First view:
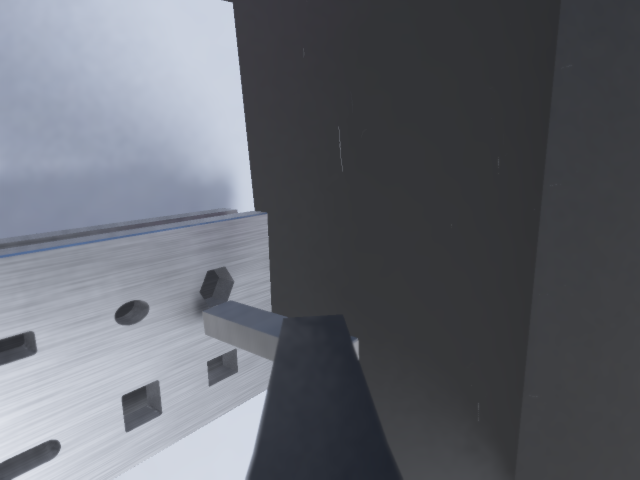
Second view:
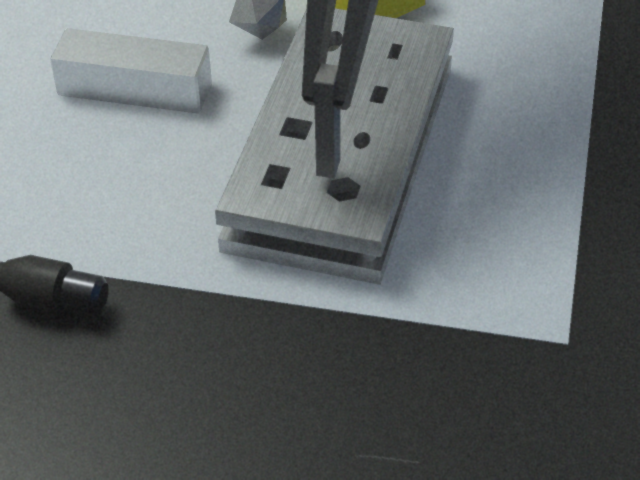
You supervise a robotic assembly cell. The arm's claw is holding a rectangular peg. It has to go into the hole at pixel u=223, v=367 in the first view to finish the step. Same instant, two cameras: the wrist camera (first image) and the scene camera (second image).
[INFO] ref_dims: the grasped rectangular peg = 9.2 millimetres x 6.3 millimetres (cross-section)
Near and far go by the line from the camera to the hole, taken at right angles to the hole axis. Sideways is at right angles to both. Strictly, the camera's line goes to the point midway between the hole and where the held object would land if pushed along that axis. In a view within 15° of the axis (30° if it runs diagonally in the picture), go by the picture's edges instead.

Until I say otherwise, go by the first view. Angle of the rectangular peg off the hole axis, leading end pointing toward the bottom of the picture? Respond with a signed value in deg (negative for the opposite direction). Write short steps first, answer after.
Leading end at (217, 316)
20 mm back along its center line: (271, 335)
If it were straight, that would be at (271, 335)
The difference has a component of 0.0 px toward the top of the picture
At about 4.38 px/mm, that's 0.0 / 4.38 = 0.0 mm
Its tail end leans asin(0.0 / 20) = 0° that way
So: 0
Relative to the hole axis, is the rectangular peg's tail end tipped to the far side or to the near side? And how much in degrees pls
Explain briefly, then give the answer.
If it were straight, the rectangular peg would be seen about 41° from end-on
It's seen about 41° from end-on
Its tail end leans 41 - 41 = 0°
So: 0 degrees
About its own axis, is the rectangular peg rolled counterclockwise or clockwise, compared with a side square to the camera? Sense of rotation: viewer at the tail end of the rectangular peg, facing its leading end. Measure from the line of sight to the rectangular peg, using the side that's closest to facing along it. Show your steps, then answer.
Across its leading end, its midline runs from (216, 305) to (218, 327)
Square to the camera, that would run from (221, 305) to (212, 328)
So it's rolled about 35° counterclockwise
So: counterclockwise
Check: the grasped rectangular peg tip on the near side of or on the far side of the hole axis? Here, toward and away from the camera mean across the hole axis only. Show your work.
The first view: leading end at (217, 316), hole at (223, 367)
The second view: leading end at (328, 168), hole at (275, 176)
Let g be the gap along the axis, d the offset away from the first view's camera, and s the offset downward in the first view
s ≈ -11.7 mm
In the first view it looks -7.1 mm out along the axis: 0.7 g + 0.71 d + 0.04 s = -7.1
In the second view it looks 1.8 mm out along the axis: 0.71 g - 0.4 d + 0.58 s = 1.8
Solving: g = 4.4 mm, d = -13.7 mm
So: near side
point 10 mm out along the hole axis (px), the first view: (246, 377)
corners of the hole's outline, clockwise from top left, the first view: (206, 361), (236, 348), (238, 372), (208, 387)
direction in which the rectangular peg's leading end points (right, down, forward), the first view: [-0.78, -0.11, 0.62]
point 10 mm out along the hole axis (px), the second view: (274, 155)
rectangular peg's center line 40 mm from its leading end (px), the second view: (327, 77)
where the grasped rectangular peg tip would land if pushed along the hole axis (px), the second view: (328, 177)
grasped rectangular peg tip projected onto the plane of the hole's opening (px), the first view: (207, 313)
